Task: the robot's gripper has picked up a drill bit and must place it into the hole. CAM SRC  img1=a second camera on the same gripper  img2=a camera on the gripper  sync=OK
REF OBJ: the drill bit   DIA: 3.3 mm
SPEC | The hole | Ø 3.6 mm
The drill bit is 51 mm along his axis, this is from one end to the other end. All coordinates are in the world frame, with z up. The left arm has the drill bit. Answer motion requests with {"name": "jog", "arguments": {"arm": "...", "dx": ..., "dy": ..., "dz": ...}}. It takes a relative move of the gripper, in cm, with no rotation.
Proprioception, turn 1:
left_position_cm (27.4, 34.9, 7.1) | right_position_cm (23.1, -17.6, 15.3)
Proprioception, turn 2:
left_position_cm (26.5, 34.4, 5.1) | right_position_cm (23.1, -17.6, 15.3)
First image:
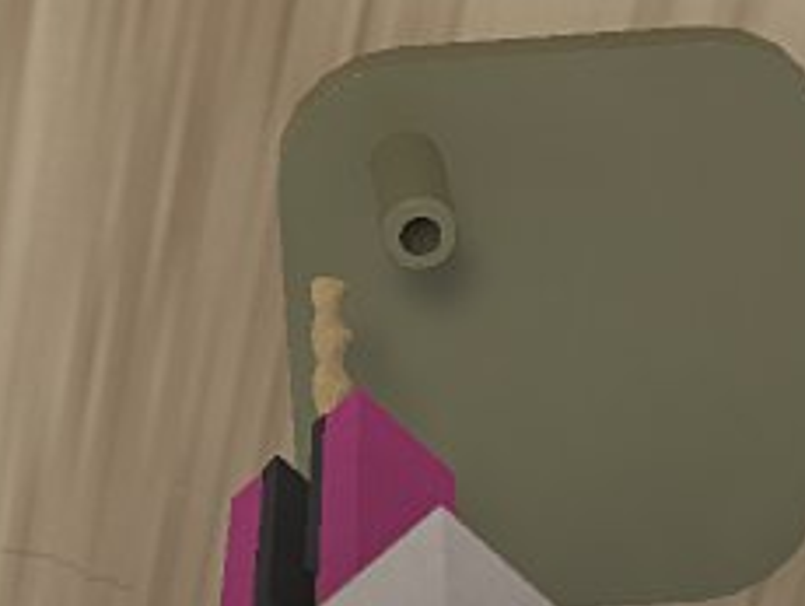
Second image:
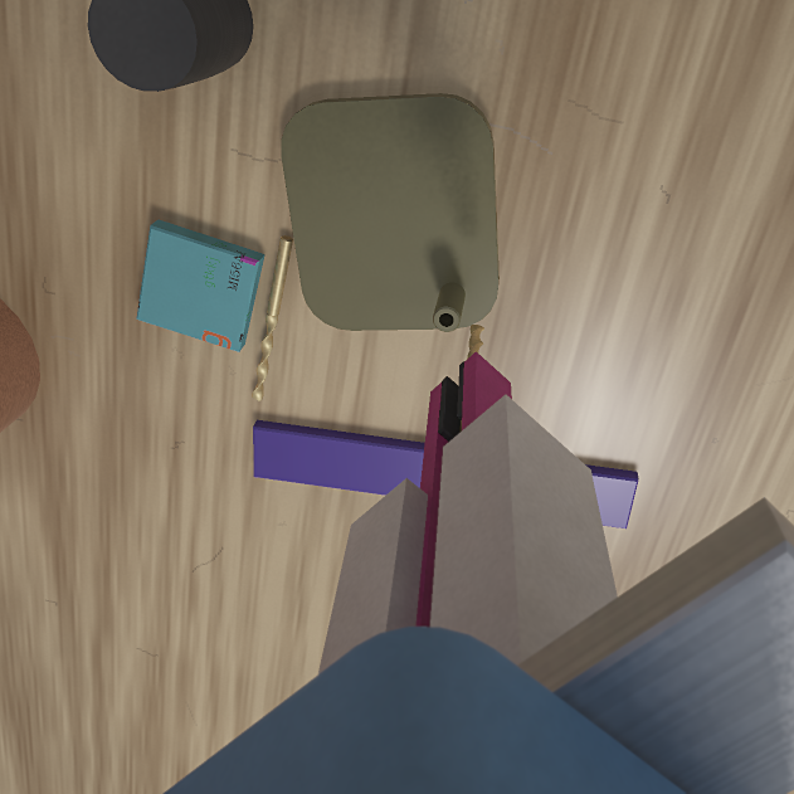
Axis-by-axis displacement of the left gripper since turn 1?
(-0.9, -0.5, -2.0)
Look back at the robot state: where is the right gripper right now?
(23.1, -17.6, 15.3)
